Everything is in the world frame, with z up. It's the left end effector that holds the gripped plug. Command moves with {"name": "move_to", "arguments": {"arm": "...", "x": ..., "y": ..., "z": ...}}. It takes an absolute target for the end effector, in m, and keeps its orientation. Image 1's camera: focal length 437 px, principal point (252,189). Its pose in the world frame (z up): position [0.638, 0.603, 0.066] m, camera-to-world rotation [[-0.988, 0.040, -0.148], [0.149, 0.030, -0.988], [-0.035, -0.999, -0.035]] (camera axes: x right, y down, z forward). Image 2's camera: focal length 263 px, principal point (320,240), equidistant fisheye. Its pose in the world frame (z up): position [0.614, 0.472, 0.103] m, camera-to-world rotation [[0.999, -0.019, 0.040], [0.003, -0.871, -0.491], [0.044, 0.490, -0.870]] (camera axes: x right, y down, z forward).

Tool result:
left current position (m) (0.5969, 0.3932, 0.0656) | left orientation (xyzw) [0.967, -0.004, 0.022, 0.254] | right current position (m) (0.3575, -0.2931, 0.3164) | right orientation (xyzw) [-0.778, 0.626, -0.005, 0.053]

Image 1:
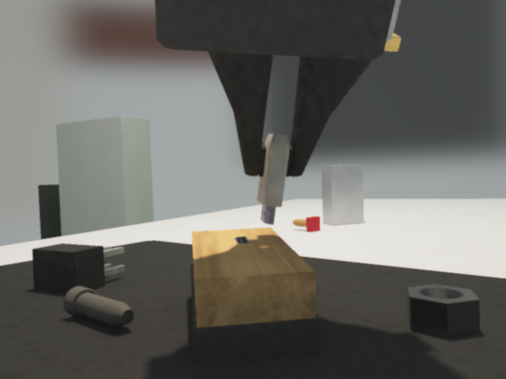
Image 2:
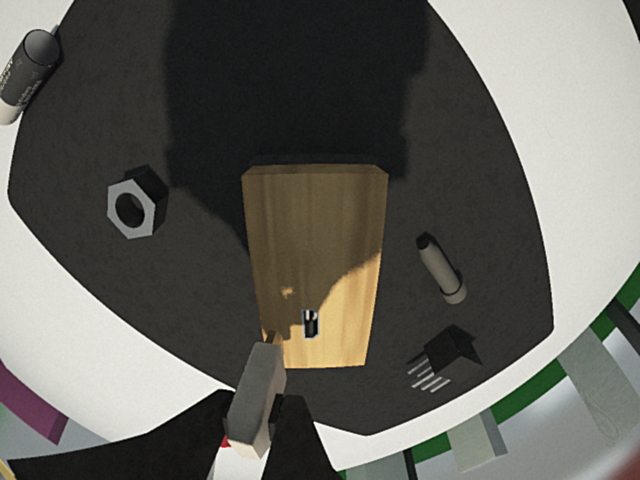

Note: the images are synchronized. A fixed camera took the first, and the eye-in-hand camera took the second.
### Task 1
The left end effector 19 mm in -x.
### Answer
{"name": "move_to", "arguments": {"arm": "left", "x": 0.5779, "y": 0.3932, "z": 0.0656}}
